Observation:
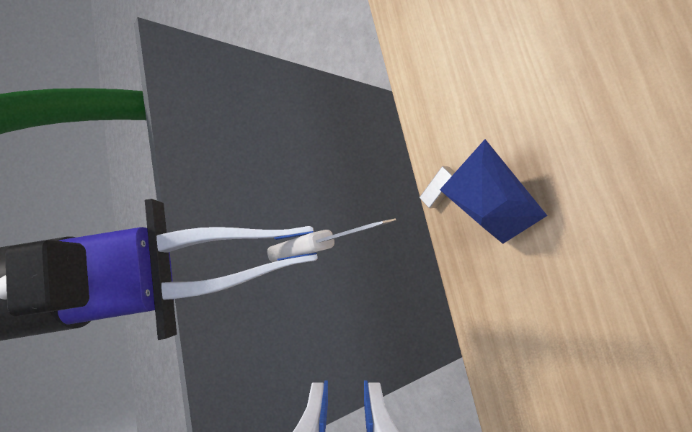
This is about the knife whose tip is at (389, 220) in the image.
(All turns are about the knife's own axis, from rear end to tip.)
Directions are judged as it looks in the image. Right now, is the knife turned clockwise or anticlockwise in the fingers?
Anticlockwise
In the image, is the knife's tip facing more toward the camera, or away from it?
Toward
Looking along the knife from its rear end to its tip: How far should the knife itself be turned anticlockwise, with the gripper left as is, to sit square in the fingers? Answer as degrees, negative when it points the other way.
6
